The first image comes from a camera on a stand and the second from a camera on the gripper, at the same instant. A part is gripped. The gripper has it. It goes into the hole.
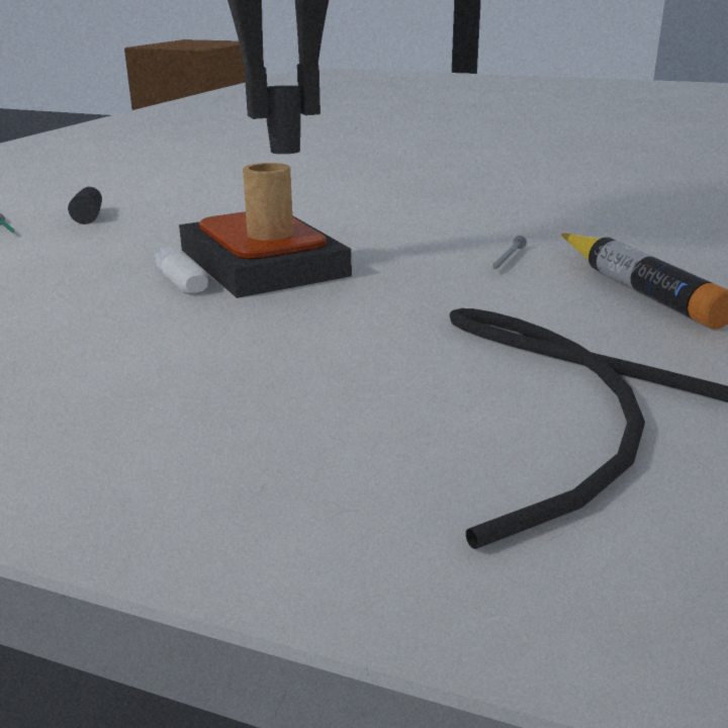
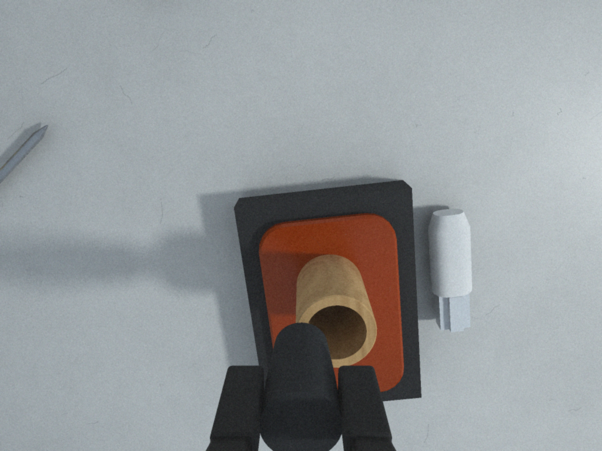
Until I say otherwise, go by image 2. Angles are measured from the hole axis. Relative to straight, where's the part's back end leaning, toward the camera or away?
It's leaning away from the camera.
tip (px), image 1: (285, 151)
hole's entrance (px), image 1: (266, 167)
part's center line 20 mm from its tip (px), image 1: (283, 109)
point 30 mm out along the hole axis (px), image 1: (262, 104)
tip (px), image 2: (301, 345)
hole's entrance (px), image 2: (336, 332)
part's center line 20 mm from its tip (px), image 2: (301, 393)
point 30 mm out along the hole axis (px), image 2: (346, 400)
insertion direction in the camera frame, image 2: [0.00, -0.29, 0.96]
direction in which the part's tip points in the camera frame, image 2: [0.00, -0.32, 0.95]
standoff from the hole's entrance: 0.68 cm
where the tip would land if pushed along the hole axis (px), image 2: (301, 333)
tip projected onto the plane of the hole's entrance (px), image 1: (286, 165)

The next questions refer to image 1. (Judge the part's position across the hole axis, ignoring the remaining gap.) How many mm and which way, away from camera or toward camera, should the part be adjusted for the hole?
2.9 mm toward the camera.

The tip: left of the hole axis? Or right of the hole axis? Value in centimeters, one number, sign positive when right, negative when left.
0.97

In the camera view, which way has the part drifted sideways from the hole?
To the right
